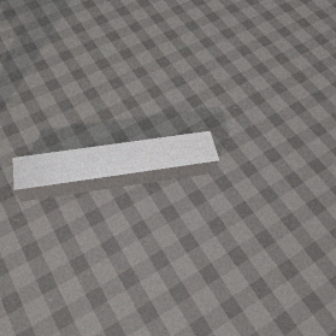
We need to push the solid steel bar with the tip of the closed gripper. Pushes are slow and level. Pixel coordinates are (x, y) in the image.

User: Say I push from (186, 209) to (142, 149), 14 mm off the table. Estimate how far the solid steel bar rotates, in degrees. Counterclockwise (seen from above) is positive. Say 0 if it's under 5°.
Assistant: 21
